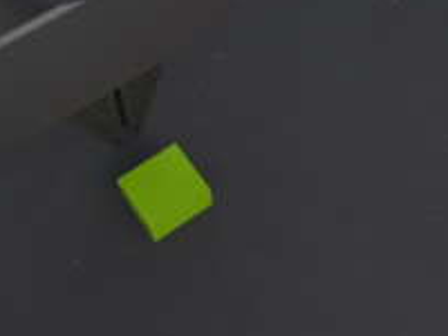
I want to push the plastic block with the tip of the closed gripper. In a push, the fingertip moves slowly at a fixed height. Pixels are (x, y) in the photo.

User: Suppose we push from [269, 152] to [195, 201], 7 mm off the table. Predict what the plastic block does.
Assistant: It slides, and turns clockwise by about 25° (seen from above).
